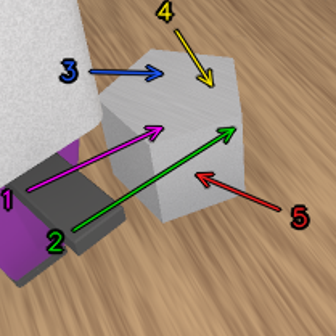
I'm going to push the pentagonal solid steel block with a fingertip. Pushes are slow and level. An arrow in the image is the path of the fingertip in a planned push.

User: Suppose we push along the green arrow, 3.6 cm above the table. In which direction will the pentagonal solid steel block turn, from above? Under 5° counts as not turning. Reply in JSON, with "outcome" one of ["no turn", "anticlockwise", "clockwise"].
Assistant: {"outcome": "anticlockwise"}
